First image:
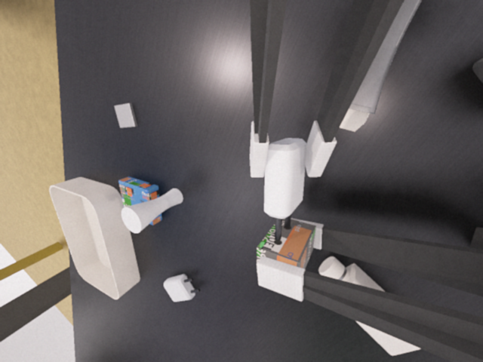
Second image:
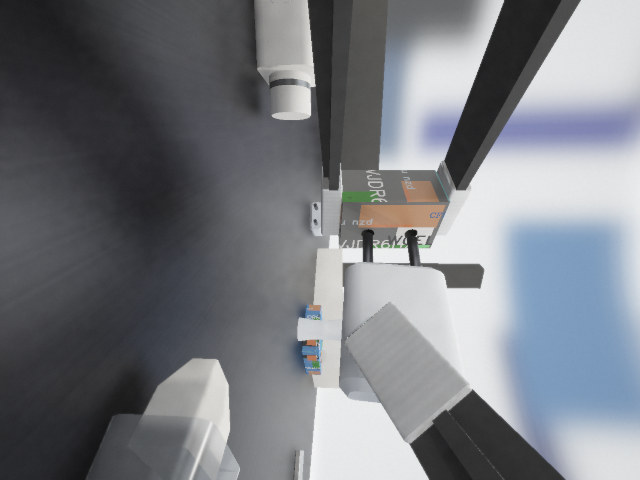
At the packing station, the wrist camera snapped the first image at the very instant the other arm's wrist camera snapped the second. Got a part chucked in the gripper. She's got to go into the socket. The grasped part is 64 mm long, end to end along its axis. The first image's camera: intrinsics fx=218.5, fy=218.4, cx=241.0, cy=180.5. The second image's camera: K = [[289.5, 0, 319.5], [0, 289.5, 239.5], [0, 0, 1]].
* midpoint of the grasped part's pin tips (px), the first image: (282, 232)
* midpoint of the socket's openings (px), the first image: (283, 234)
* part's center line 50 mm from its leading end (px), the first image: (286, 163)
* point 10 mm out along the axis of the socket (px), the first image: (283, 222)
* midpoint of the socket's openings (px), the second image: (389, 233)
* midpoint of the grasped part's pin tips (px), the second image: (389, 236)
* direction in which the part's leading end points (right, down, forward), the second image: [0.10, -0.76, 0.64]
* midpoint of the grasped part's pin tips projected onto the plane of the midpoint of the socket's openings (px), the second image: (389, 234)
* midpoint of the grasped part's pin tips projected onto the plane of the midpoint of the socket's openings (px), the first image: (282, 234)

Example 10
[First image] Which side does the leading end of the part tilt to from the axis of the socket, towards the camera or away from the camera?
towards

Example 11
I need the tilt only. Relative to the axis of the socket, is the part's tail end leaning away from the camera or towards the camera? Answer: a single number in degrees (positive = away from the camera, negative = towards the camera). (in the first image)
6

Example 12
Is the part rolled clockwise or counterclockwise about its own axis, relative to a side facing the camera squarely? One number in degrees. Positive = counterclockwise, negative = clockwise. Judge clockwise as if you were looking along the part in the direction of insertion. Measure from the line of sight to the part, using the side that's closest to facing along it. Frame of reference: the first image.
-19

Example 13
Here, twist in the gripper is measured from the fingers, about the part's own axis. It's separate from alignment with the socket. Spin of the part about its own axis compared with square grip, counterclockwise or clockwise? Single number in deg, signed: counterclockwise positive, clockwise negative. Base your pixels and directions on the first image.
-32
